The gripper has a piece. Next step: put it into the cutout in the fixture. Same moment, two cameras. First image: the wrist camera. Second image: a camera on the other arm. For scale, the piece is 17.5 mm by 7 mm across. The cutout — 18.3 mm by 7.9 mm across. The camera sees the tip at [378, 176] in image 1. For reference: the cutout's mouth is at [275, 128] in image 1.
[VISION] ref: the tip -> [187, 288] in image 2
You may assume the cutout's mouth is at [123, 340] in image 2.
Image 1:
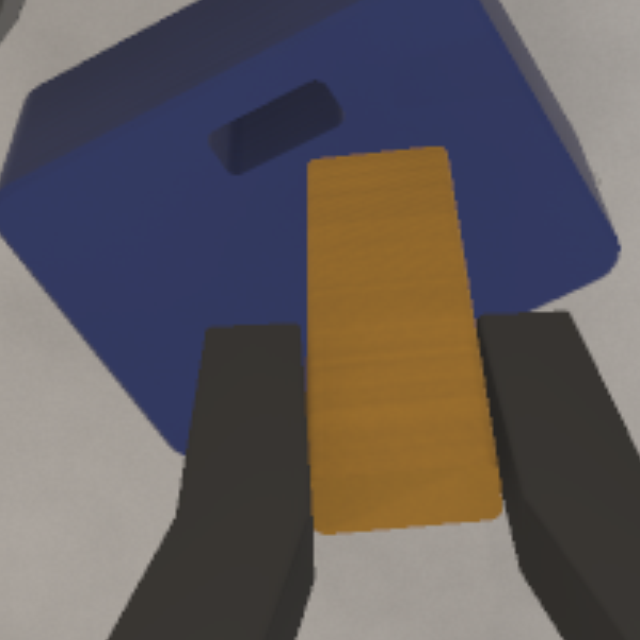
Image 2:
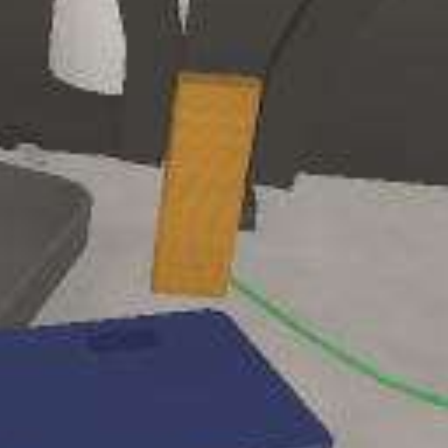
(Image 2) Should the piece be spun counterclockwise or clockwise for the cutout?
Counterclockwise
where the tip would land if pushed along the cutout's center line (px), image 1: [370, 112]
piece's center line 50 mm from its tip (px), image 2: [217, 88]
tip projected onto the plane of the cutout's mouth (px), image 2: [177, 345]
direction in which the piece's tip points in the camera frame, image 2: [-0.06, 0.88, 0.47]

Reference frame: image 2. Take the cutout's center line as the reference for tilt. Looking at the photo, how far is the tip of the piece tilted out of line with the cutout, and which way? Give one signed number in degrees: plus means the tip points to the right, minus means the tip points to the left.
2°

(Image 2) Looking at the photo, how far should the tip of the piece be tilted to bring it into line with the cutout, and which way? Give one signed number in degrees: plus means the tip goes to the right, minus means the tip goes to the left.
-2°
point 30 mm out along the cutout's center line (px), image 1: [277, 259]
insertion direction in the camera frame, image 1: [-0.01, -0.41, 0.91]
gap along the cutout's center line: 16.0 mm
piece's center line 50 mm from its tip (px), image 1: [403, 483]

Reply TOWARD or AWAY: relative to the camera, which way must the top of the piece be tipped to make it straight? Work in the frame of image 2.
AWAY
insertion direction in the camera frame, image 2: [-0.09, 0.89, 0.45]

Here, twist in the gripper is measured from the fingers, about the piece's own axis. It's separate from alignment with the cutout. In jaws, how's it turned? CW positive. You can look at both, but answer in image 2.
-6°
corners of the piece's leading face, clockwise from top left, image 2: [149, 276], [223, 283], [226, 299], [150, 293]
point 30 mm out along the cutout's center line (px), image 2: [141, 230]

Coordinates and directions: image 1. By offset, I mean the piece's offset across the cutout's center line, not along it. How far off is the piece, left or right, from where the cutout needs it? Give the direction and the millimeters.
12.8 mm right

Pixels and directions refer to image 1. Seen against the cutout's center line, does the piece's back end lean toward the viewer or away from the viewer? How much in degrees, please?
away, 2 degrees

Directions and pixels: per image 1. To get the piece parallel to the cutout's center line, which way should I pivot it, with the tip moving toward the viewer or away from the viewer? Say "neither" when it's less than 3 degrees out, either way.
neither
